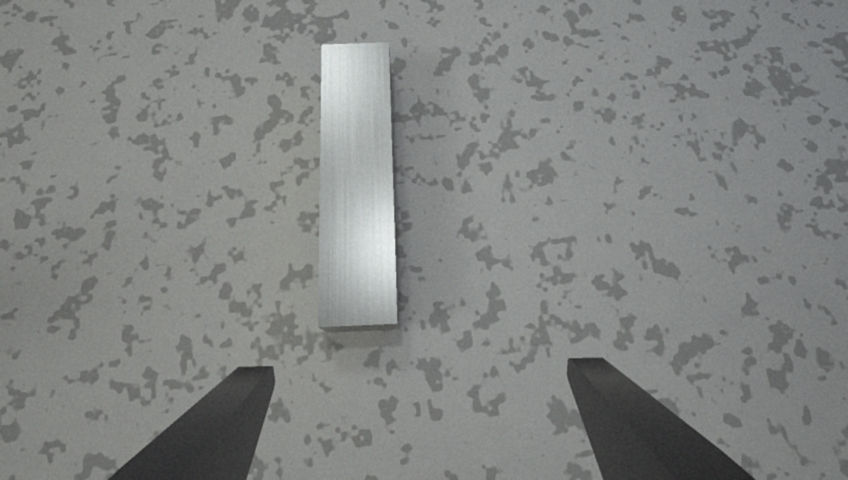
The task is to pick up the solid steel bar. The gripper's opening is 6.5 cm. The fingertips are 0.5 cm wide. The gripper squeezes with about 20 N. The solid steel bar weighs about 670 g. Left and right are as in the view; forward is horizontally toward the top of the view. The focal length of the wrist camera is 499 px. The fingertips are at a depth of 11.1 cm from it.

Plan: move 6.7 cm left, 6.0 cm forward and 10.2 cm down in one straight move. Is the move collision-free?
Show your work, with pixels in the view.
Path of the gripper's tip: [421, 369] to [272, 238]
Height above the table: 10.5 cm to 0.3 cm
After 11.0 cm, a finger hits the solid steel bar at [381, 254].
Answer: No
